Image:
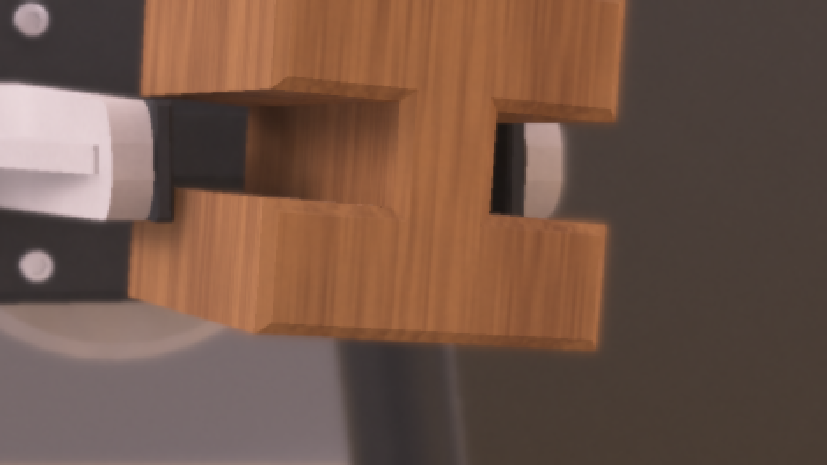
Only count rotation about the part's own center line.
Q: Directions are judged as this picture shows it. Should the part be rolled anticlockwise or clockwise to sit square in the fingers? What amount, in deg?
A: anticlockwise, 4.4°

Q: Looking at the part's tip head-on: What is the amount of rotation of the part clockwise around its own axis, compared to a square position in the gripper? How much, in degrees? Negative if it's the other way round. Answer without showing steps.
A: 4.4

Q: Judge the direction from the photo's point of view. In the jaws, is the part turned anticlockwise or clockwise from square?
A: clockwise

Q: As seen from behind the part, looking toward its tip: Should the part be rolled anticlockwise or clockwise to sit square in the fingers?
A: clockwise
